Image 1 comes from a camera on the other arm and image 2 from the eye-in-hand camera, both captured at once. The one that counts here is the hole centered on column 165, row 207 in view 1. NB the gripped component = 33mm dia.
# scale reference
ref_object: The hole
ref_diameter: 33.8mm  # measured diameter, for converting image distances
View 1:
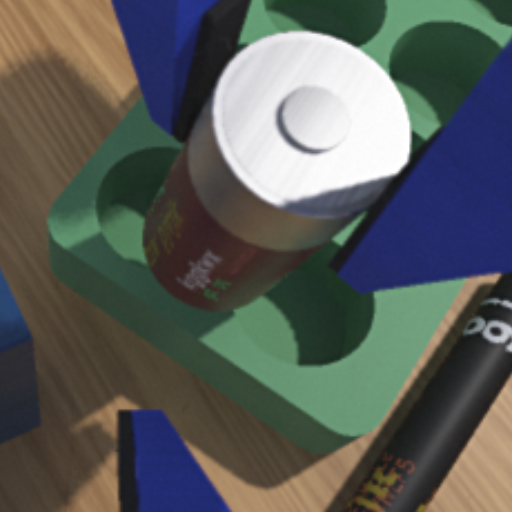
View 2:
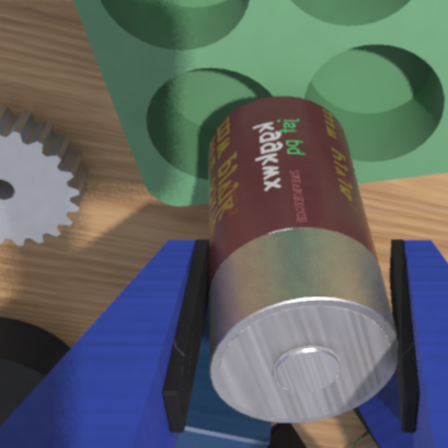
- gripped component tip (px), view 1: (212,242)
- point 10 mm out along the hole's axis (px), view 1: (170,188)
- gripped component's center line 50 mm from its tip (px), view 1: (289,149)
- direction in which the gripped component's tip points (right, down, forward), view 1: [-0.12, 0.28, 0.95]
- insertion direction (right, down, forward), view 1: [-0.03, 0.37, 0.93]
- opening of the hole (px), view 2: (216,127)
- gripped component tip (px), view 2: (279,153)
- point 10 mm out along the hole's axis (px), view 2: (211,152)
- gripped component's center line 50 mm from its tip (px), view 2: (300,316)
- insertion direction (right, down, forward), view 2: [-0.01, -0.57, 0.82]
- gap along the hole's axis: 7.8 mm
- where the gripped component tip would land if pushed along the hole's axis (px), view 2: (280,134)
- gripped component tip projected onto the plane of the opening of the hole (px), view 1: (207,255)
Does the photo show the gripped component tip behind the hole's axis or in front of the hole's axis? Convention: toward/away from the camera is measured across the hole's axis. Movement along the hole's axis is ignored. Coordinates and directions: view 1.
in front
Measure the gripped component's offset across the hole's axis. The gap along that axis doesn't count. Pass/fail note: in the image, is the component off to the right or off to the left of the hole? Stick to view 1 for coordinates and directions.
Off to the right
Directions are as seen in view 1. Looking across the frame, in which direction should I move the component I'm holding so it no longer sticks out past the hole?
To the left.
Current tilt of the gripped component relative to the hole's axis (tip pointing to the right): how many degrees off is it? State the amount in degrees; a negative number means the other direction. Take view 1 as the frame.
-7
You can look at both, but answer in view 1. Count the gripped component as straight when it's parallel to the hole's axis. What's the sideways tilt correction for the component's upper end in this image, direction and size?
Left, 7°
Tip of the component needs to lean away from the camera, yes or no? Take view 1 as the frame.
No
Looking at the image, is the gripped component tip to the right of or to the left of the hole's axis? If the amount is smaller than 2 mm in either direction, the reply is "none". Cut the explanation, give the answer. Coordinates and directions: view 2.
right
